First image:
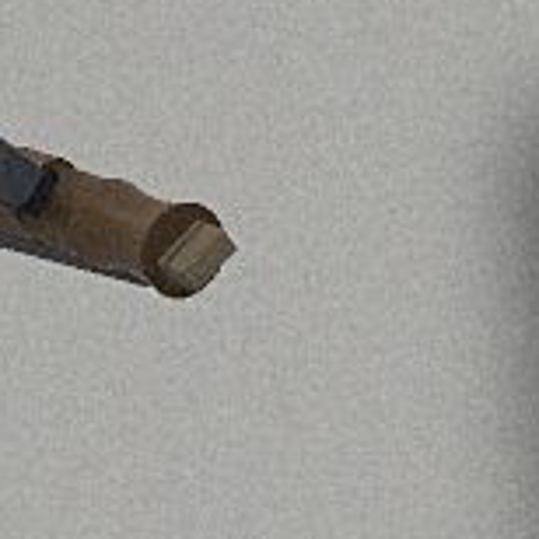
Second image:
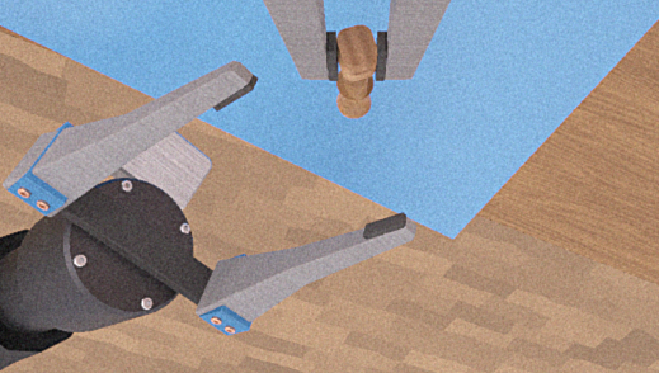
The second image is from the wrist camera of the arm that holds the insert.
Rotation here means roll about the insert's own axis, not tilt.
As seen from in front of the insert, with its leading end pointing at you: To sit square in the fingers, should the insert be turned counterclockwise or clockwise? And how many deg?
counterclockwise, 16°

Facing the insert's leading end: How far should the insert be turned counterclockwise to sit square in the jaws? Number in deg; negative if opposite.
16

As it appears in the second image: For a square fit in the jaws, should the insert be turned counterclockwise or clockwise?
clockwise
